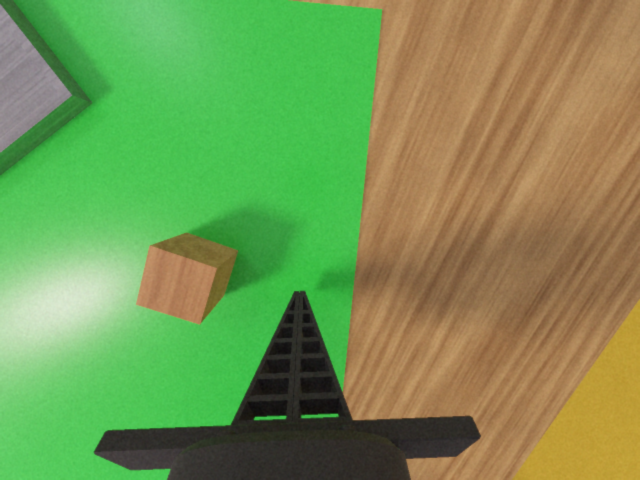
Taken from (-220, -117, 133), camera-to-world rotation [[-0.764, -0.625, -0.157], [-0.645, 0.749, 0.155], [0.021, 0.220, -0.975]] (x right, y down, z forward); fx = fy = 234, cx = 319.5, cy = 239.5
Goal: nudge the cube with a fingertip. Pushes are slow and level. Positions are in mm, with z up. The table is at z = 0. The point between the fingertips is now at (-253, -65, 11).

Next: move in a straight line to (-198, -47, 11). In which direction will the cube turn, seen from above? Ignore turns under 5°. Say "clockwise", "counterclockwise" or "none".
counterclockwise

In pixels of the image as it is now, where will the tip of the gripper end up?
(198, 262)

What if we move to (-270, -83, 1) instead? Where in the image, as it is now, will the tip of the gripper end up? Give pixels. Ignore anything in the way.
(342, 286)
